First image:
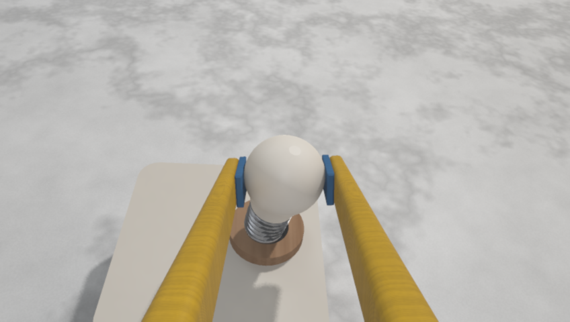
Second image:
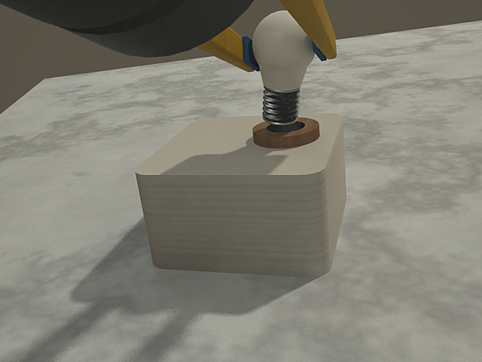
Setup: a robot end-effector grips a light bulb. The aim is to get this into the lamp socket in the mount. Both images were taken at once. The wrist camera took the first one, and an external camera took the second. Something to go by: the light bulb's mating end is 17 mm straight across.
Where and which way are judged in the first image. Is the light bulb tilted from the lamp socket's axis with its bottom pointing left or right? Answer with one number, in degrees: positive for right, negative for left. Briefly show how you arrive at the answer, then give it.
Bottom at (263, 225)
30 mm back along its center line: (281, 183)
If it were straight, that would be at (267, 174)
The difference has a component of 14.3 px right
At about 2.84 px/mm, that's 14.3 / 2.84 = 5.0 mm
Its top leans asin(5.0 / 30) = 10° that way, so its bottom points left
=> -10
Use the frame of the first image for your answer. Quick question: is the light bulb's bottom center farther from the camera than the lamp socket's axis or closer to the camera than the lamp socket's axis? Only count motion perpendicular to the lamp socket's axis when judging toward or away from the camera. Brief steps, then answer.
The first image: bottom at (263, 225), lamp socket at (266, 225)
The second image: bottom at (280, 118), lamp socket at (285, 126)
Let g be the gap along the axis, d the offset away from the first image's camera, and s the offset to the right in the first image
s ≈ -1.2 mm
In the first image it looks 0.0 mm out along the axis: 0.6 g + 0.8 d = 0.0
In the second image it looks 3.8 mm out along the axis: 0.96 g + 0.27 d - 0.07 s = 3.8
Solving: g = 4.9 mm, d = -3.7 mm
=> closer
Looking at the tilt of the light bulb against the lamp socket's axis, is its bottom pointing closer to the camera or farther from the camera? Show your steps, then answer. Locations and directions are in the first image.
Bottom at (263, 225)
30 mm back along its center line: (281, 183)
If it were straight, that would be at (267, 174)
The difference has a component of 7.3 px closer to the camera
At about 2.06 px/mm, that's 7.3 / 2.06 = 3.5 mm
Its top leans asin(3.5 / 30) = 7° that way, so its bottom points farther from the camera
=> farther
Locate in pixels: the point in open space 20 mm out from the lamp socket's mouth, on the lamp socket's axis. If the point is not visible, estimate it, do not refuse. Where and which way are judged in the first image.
(269, 194)
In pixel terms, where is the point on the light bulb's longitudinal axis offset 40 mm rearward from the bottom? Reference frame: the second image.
(285, 32)
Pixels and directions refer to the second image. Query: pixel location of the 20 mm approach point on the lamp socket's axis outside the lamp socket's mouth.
(282, 84)
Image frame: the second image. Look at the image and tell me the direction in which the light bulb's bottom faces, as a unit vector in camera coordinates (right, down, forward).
[-0.01, 0.86, 0.51]
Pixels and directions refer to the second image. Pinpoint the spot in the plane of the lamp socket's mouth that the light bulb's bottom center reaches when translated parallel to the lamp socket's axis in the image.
(281, 128)
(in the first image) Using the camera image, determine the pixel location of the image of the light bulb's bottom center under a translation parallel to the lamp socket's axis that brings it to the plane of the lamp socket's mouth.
(263, 232)
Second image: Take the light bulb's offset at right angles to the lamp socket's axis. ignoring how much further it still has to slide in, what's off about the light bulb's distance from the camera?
it's too close
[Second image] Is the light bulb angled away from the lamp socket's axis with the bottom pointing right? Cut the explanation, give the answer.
no
